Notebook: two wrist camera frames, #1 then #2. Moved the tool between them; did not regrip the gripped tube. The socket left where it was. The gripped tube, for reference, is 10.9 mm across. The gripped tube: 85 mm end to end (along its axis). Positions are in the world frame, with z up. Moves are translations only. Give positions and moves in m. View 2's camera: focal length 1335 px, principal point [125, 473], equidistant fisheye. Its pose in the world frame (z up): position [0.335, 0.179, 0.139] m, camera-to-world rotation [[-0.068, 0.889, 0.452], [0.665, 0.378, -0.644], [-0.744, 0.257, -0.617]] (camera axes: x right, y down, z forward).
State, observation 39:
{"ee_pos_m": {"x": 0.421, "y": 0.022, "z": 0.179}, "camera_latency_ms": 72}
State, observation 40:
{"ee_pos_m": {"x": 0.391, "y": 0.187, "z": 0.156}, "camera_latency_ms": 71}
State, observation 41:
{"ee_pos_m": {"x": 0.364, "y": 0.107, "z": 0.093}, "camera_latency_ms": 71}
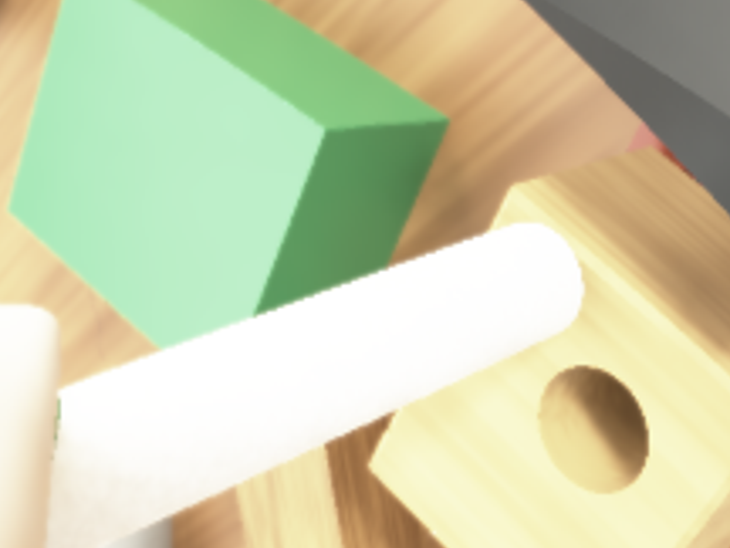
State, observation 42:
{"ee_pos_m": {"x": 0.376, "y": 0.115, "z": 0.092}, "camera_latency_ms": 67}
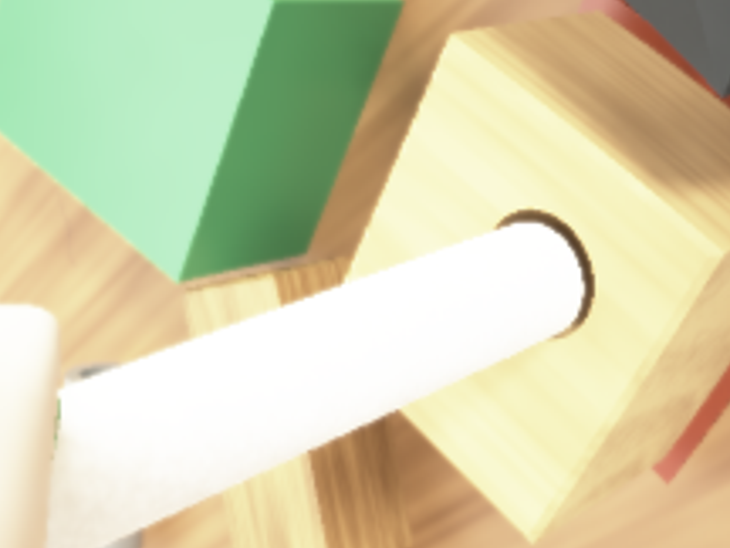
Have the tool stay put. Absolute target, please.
{"x": 0.376, "y": 0.115, "z": 0.092}
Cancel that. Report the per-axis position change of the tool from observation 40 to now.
{"x": -0.015, "y": -0.072, "z": -0.064}
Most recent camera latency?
67 ms
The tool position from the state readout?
{"x": 0.376, "y": 0.115, "z": 0.092}
